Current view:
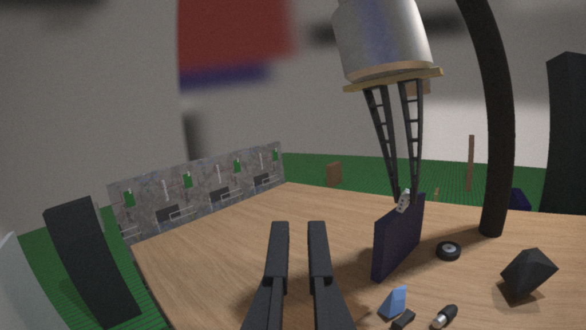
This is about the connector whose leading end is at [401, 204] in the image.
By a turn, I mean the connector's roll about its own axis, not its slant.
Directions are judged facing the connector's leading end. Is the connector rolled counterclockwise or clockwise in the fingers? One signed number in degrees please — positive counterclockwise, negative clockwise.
-18.6
